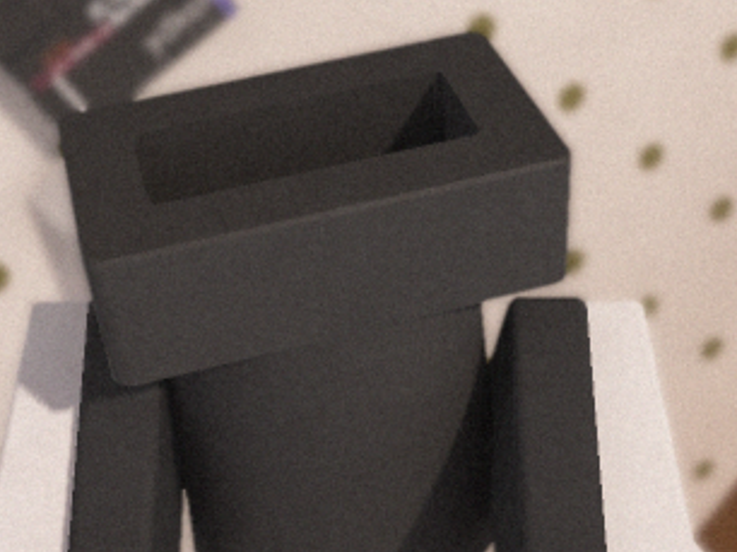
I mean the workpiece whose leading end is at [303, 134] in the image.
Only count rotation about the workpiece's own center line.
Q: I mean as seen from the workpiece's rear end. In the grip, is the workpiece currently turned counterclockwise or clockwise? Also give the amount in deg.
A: Clockwise, 15°

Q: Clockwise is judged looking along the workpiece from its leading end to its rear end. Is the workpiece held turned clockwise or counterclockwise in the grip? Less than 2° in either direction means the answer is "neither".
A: Counterclockwise
